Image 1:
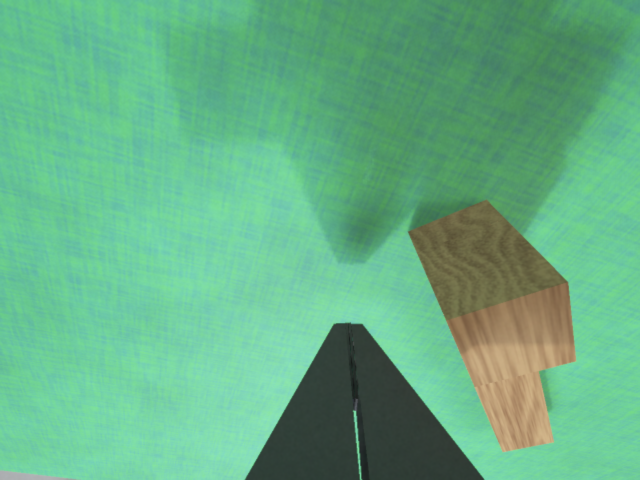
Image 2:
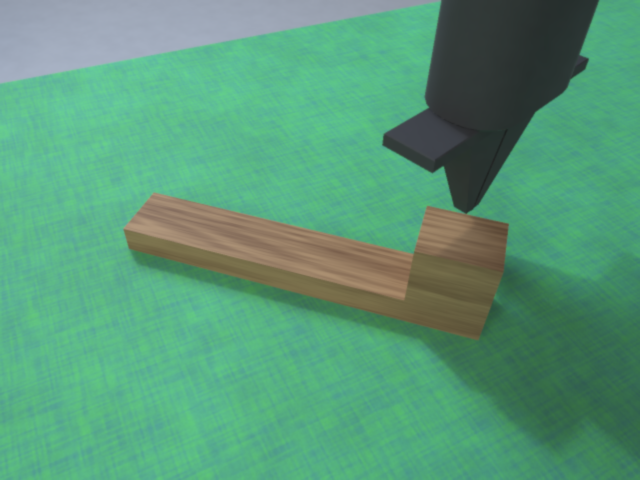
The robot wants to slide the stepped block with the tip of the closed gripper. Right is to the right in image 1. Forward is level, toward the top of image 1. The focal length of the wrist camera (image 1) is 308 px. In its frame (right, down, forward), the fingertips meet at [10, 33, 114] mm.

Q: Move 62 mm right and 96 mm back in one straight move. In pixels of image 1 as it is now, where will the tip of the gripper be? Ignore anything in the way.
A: [452, 447]

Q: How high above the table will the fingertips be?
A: 19 mm

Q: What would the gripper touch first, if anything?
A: Nothing
